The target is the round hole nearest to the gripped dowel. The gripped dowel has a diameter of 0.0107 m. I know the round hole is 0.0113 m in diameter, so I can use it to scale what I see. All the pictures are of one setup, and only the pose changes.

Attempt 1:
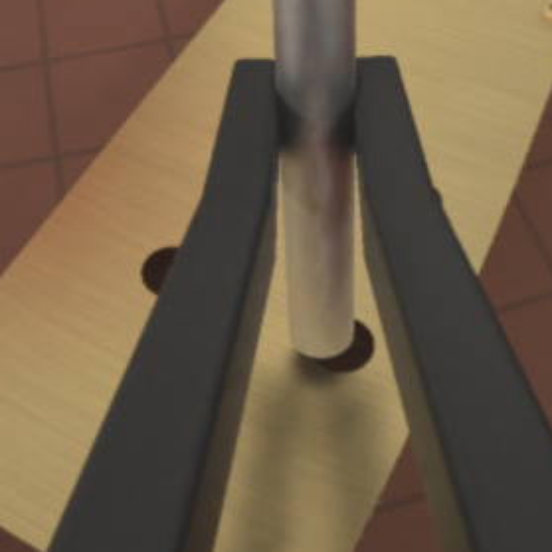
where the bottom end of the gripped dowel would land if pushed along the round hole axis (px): (321, 349)

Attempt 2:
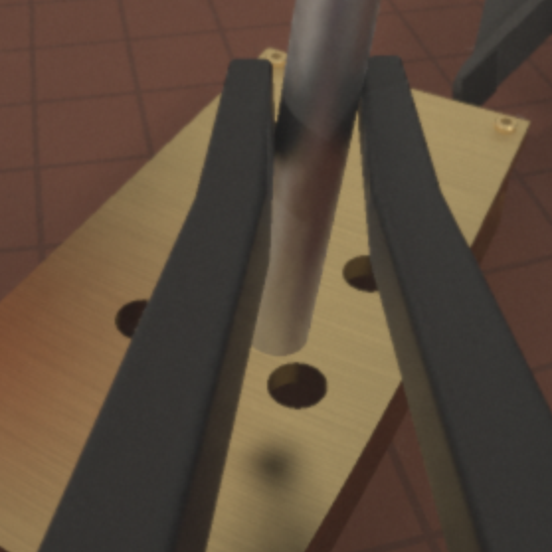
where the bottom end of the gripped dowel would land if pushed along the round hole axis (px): (273, 404)

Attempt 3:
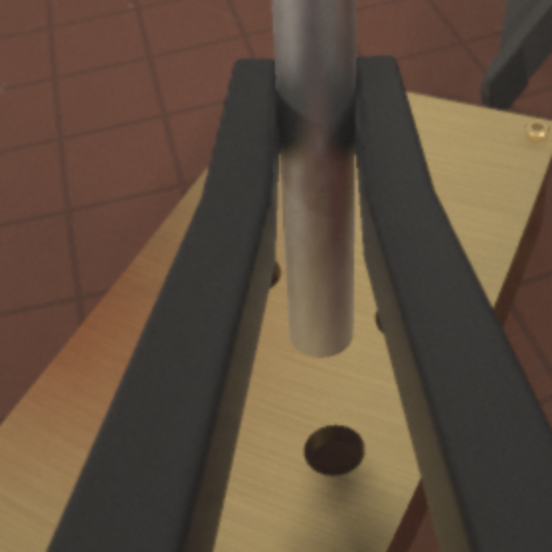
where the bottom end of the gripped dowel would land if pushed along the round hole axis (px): (332, 417)

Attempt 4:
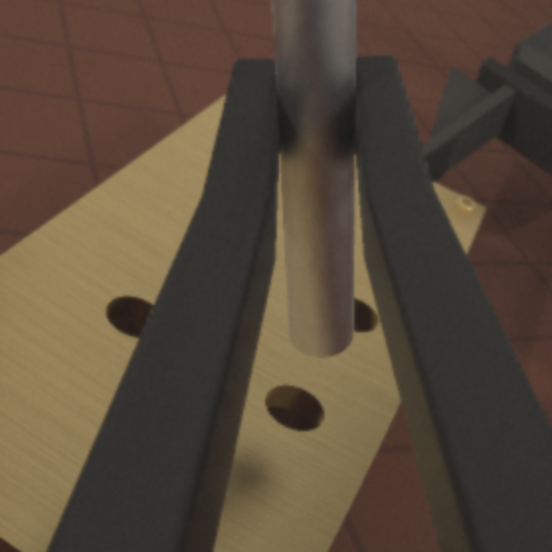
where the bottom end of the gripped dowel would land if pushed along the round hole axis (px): (285, 408)

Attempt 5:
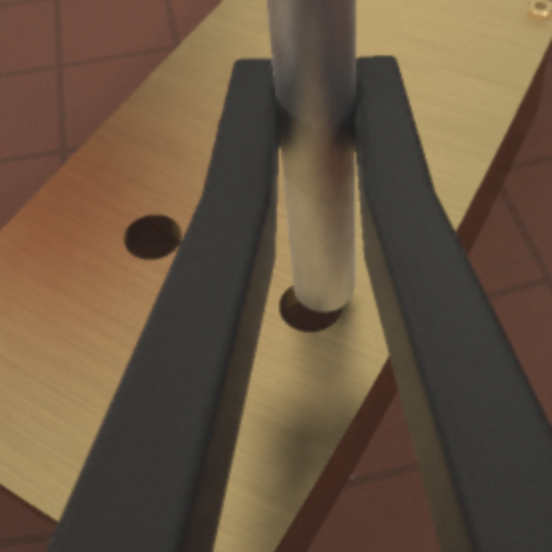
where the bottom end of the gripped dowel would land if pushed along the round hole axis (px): (324, 294)

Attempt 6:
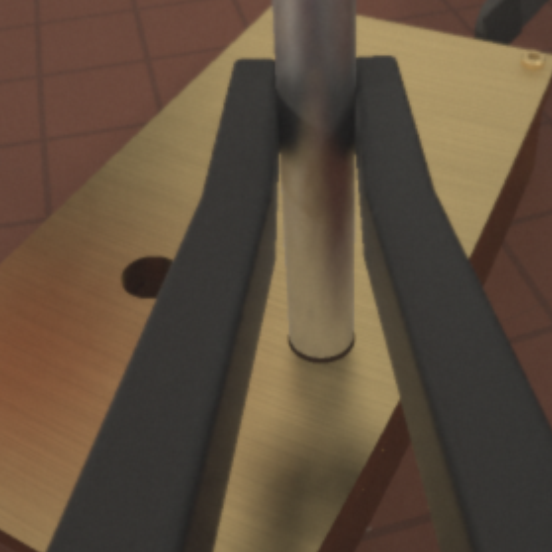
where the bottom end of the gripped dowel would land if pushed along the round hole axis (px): (321, 337)

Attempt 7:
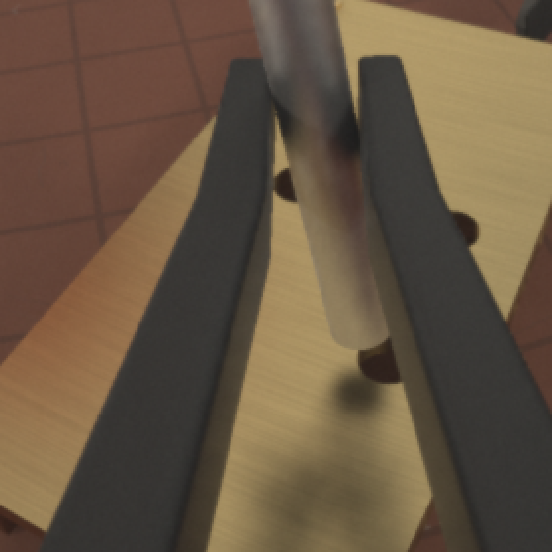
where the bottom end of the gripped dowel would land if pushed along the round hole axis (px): (361, 360)

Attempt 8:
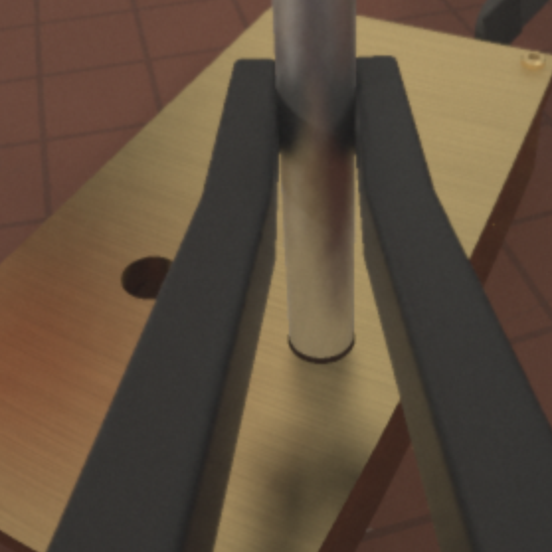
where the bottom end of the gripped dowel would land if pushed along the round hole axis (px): (321, 337)
